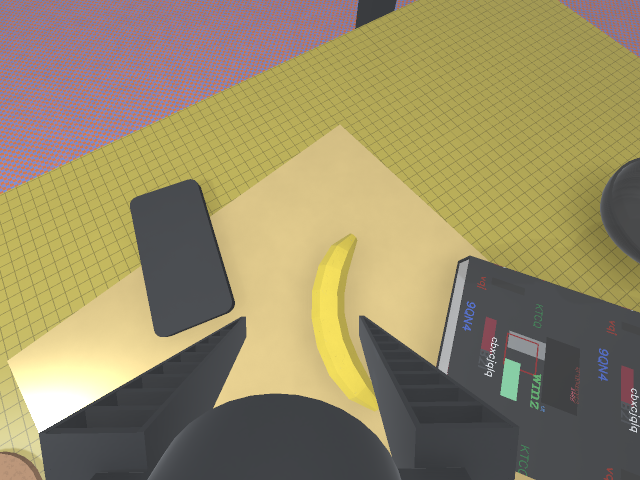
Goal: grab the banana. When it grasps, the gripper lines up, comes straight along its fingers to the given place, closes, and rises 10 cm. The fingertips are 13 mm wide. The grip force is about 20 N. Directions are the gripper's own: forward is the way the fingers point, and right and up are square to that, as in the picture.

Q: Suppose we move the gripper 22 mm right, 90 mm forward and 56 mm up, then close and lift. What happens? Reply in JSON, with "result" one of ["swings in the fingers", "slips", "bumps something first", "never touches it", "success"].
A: {"result": "never touches it"}

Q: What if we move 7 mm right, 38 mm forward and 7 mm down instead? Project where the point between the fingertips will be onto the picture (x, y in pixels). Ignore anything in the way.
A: (315, 312)

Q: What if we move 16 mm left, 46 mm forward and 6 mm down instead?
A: (286, 307)
